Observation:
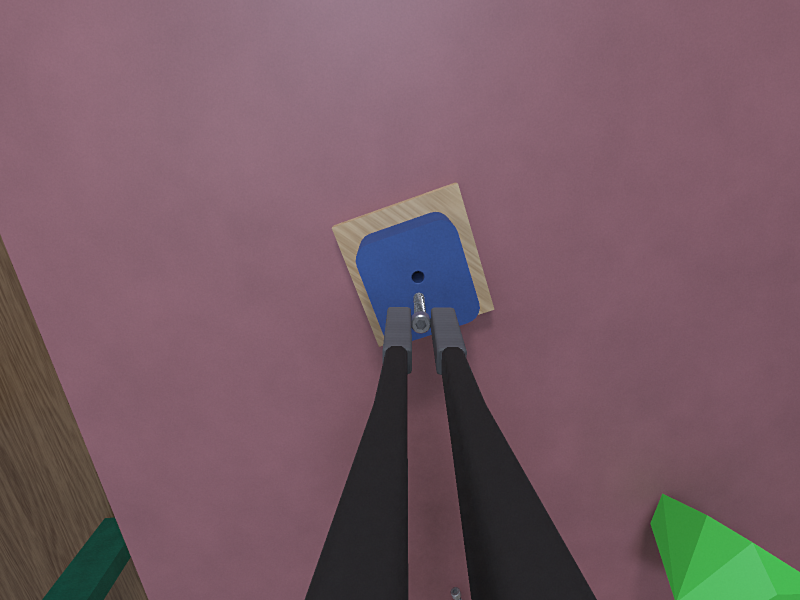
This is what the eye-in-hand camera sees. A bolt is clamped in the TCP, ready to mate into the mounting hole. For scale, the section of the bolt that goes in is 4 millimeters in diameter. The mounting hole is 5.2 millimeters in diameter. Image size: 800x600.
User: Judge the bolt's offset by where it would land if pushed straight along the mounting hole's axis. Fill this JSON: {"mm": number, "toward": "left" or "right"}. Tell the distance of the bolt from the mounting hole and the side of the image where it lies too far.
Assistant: {"mm": 1.2, "toward": "left"}

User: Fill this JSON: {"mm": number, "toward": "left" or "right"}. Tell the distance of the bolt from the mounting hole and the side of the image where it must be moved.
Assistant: {"mm": 1.2, "toward": "right"}

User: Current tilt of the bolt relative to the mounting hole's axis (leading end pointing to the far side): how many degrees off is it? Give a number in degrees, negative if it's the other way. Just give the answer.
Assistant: 0

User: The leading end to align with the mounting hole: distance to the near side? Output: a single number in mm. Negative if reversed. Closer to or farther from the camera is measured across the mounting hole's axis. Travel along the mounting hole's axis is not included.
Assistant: +0.6

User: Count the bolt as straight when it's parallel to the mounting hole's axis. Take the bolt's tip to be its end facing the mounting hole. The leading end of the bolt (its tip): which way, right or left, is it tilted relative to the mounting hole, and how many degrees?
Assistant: Right, 2°

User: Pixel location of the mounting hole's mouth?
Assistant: [418, 277]

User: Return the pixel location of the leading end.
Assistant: [418, 297]

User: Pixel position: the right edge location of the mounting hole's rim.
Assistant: [424, 276]

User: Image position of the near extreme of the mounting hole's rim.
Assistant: [416, 271]

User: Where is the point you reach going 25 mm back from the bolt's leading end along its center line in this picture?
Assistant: [420, 323]

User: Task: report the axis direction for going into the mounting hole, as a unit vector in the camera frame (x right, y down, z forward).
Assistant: [-0.02, -0.33, 0.94]

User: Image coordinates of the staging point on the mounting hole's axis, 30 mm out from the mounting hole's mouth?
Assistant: [423, 301]

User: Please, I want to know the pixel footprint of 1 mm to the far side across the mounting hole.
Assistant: 2.3

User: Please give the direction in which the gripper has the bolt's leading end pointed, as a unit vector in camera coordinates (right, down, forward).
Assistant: [0.01, -0.33, 0.94]

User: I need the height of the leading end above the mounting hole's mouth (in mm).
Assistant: 23.0 mm

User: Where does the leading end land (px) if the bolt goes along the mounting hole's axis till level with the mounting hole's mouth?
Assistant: [415, 279]

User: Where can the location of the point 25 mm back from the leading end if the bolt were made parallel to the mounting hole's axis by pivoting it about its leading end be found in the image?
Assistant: [423, 323]
